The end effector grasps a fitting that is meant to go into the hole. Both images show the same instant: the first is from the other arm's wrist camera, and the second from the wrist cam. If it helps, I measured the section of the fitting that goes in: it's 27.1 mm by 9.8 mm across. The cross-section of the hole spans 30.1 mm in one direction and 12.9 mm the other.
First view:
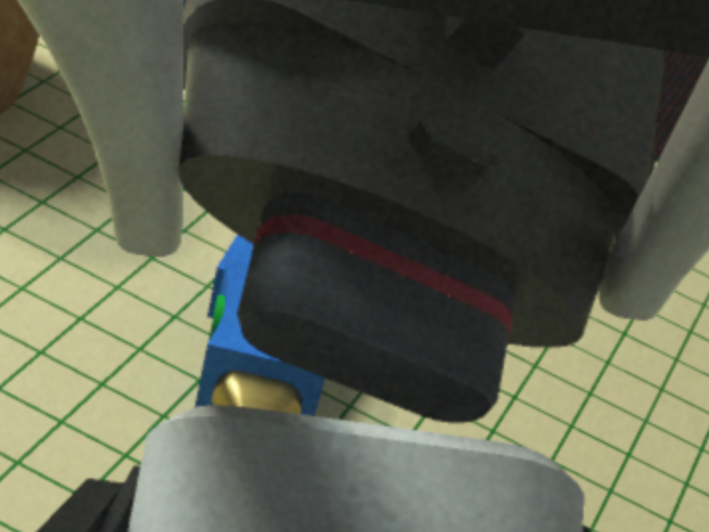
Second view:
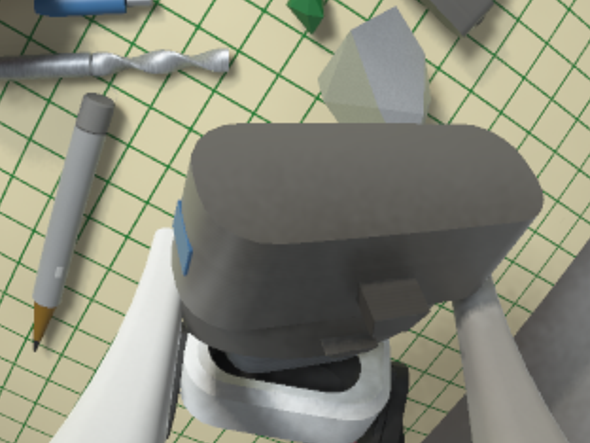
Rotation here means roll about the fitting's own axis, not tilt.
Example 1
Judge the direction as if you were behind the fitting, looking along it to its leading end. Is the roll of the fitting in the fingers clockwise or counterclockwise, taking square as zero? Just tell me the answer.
Counterclockwise

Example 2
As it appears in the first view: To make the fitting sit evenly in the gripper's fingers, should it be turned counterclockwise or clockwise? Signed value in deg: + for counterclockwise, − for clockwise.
18

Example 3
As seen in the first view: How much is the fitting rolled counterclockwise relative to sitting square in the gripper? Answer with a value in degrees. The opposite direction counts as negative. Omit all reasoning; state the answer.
-18
